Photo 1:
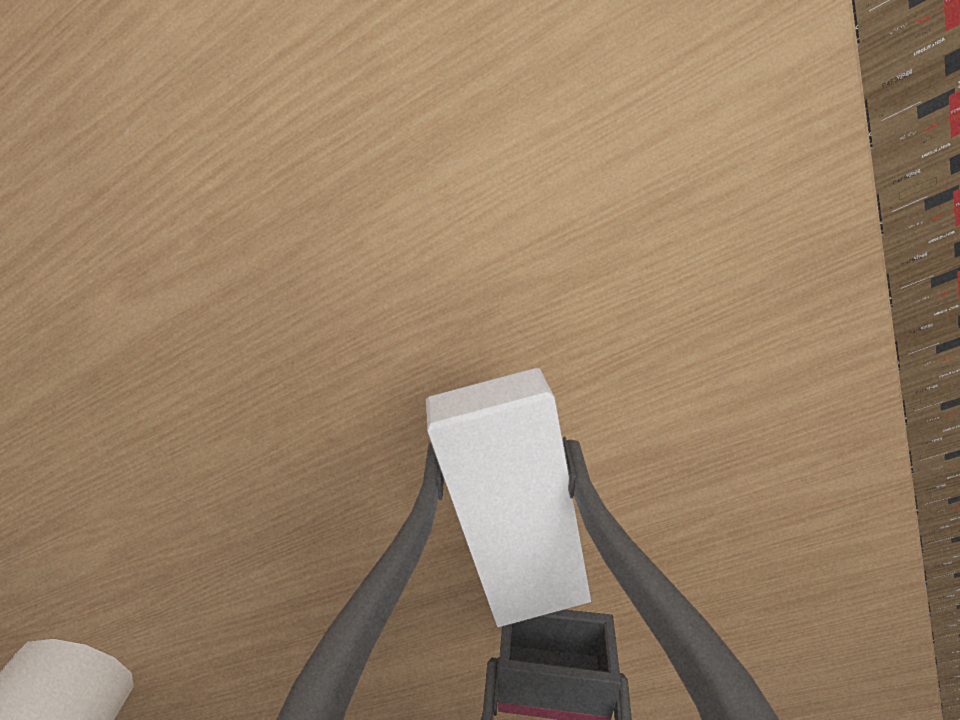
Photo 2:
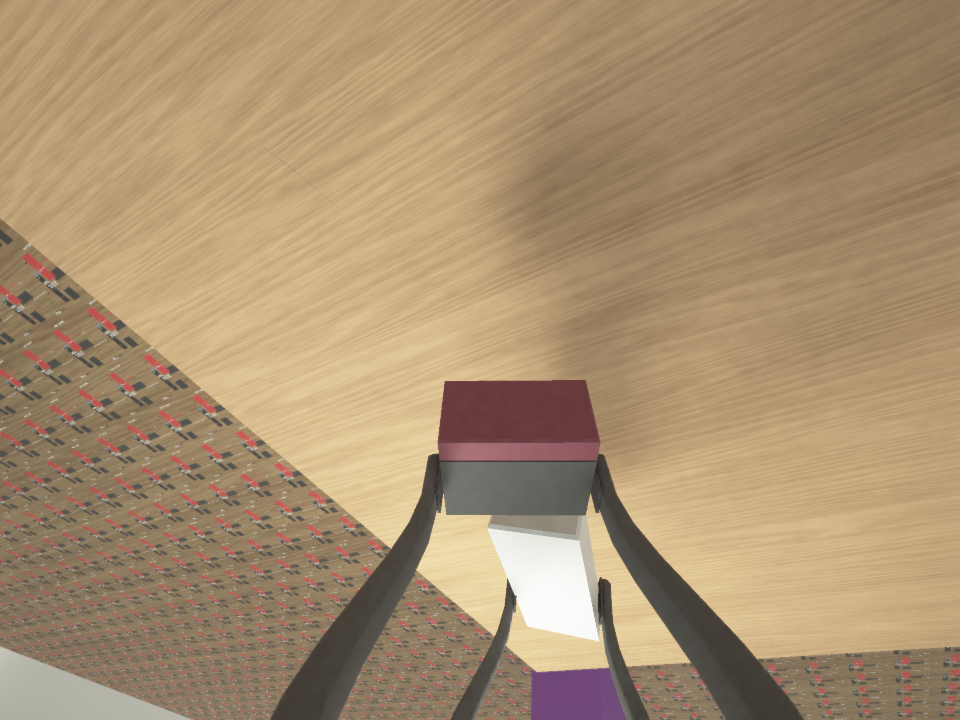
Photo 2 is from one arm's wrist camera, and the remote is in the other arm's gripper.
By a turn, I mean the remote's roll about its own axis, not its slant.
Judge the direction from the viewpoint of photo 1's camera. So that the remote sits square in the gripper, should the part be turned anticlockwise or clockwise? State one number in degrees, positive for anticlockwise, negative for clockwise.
-7

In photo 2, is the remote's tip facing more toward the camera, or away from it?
toward

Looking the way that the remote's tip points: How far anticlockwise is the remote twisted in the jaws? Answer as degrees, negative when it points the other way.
7
